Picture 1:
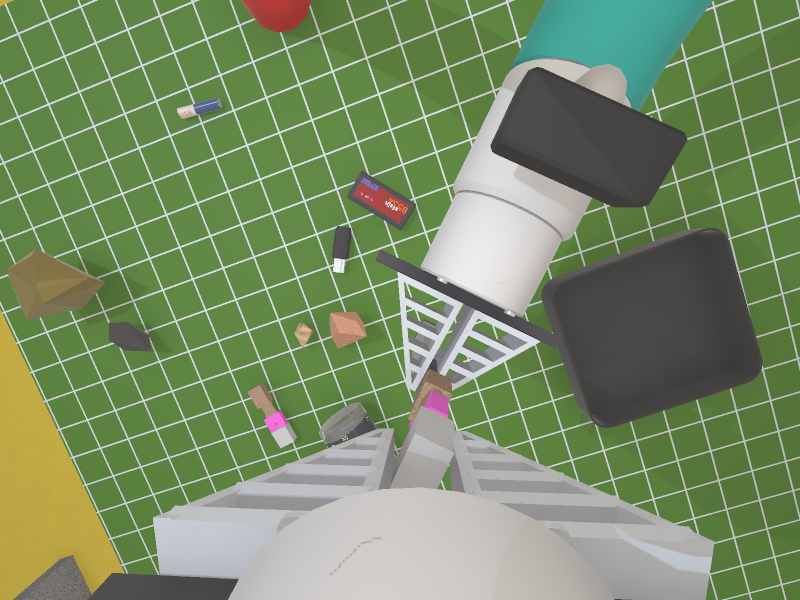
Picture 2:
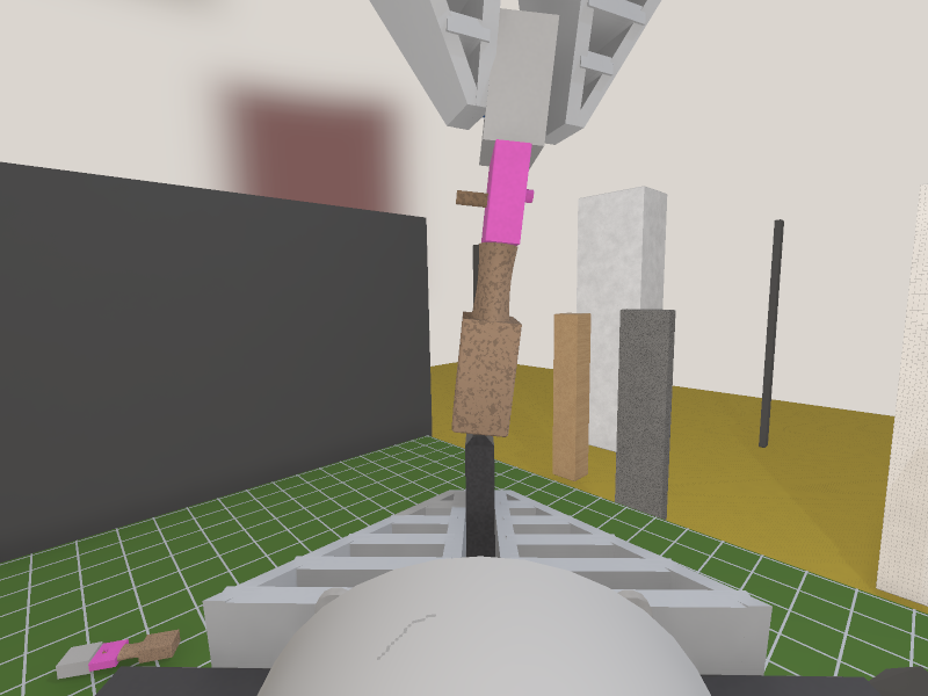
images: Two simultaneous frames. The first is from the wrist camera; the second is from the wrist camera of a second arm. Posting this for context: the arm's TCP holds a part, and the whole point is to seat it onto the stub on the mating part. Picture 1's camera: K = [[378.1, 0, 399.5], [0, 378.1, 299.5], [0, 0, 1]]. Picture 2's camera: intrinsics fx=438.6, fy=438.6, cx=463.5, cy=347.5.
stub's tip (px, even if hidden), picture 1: (427, 395)
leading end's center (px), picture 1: (432, 390)
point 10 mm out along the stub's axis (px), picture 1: (427, 405)
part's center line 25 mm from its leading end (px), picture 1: (429, 408)
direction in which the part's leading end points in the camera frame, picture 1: [0.13, -0.04, 0.99]
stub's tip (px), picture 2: (479, 431)
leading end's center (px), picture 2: (478, 421)
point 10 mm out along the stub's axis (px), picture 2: (479, 388)
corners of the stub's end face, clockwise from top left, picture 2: (472, 427), (486, 427), (486, 436), (472, 437)
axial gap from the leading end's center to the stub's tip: 4 mm
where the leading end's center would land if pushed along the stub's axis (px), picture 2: (478, 437)
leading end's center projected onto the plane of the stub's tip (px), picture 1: (432, 387)
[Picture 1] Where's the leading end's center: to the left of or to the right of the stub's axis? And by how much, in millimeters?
2 mm right
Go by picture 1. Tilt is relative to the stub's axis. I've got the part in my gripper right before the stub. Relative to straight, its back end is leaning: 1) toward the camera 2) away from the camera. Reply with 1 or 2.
1
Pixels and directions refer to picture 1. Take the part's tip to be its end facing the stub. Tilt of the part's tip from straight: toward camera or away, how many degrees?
Away, 8°
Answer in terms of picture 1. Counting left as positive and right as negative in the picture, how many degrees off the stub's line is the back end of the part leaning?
4°
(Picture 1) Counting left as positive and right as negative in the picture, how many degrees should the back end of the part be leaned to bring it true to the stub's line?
-4°
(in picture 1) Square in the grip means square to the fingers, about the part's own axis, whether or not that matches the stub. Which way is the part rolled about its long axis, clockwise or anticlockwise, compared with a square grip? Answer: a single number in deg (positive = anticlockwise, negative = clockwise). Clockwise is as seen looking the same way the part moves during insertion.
-24
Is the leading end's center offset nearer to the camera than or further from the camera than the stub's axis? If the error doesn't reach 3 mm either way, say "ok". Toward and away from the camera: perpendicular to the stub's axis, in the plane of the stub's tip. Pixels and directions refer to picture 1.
nearer
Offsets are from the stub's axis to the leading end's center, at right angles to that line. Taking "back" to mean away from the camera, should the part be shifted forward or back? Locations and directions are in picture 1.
back
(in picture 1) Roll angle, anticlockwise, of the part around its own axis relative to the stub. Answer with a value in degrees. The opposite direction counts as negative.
2
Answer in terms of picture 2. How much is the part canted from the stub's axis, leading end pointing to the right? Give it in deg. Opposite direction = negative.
-7
